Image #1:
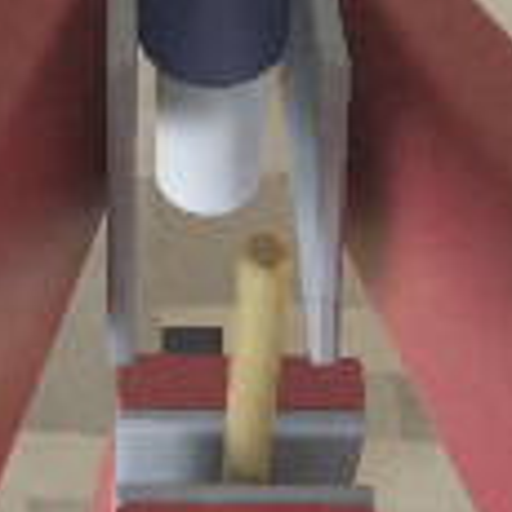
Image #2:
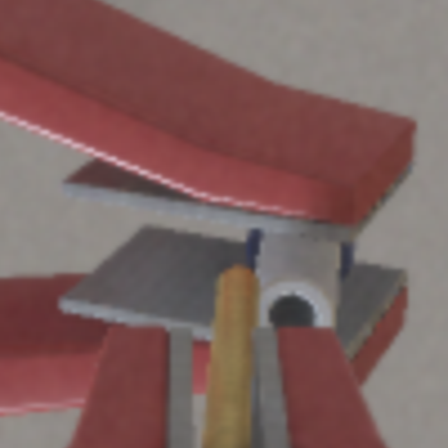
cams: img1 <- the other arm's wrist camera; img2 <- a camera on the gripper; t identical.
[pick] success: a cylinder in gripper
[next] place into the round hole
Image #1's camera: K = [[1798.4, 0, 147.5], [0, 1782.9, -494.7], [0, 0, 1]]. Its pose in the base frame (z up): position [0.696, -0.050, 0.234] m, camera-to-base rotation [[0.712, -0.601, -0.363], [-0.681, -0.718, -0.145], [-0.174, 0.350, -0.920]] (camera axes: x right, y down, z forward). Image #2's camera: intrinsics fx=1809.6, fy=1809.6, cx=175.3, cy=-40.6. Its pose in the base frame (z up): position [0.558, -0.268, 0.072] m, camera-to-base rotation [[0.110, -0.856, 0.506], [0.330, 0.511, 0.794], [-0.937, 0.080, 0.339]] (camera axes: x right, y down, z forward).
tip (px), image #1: (266, 251)
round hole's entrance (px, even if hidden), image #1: (208, 172)
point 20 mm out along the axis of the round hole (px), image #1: (204, 322)
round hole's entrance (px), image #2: (292, 317)
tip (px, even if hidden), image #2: (239, 284)
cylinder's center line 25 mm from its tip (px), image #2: (229, 420)
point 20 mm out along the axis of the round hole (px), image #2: (281, 419)
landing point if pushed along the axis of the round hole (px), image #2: (242, 271)
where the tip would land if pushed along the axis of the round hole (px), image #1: (268, 227)

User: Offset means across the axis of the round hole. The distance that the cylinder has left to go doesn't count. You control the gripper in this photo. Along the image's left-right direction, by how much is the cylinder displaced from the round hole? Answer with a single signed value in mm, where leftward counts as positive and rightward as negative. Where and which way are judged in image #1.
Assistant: -4.8 mm

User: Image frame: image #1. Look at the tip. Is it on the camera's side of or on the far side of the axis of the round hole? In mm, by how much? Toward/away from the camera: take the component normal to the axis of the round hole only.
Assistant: camera's side, 4.5 mm

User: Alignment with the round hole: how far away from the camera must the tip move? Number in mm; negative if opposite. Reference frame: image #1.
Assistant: 4.5

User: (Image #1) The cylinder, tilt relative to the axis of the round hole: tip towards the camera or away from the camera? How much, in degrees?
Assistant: towards, 3 degrees
